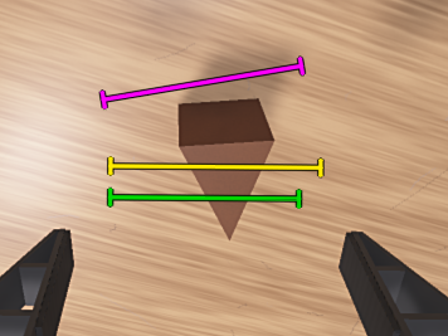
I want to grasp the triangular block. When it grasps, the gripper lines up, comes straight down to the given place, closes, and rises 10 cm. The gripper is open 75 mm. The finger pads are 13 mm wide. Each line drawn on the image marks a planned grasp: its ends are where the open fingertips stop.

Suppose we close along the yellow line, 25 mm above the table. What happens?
It's held firmly, and lifts cleanly.
